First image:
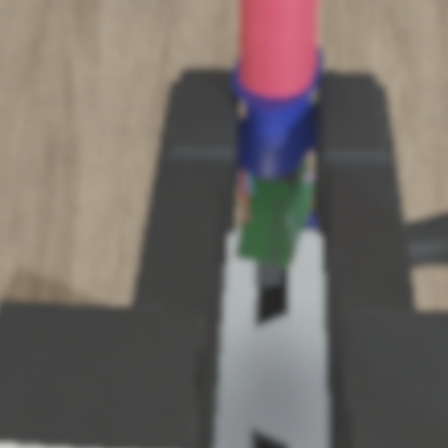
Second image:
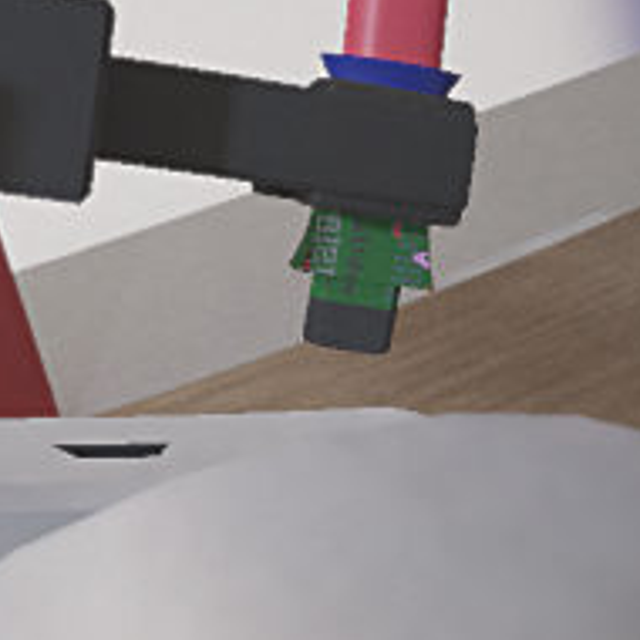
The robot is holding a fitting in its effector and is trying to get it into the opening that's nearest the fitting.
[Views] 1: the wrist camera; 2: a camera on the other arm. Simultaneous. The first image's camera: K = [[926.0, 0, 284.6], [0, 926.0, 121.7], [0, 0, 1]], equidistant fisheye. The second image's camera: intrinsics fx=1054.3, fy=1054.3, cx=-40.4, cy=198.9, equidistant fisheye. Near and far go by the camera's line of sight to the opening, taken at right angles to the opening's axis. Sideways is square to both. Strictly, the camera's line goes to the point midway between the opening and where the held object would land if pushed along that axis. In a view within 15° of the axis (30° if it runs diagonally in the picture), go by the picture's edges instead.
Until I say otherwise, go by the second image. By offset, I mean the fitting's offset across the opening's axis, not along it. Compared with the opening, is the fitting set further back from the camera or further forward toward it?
Further forward
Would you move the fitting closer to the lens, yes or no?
No
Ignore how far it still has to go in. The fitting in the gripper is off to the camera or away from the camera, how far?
To the camera, 1.5 mm.
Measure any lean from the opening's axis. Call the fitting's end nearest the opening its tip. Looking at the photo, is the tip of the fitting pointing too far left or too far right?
It's pointing too far left.
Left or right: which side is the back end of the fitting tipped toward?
Right
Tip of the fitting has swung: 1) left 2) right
1
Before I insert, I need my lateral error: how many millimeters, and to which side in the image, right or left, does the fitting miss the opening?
3.1 mm, left
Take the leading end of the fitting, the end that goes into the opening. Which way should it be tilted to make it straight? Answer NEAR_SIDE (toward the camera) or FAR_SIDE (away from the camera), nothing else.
FAR_SIDE
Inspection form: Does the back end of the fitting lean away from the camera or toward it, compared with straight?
The back end leans 3° away from the camera.
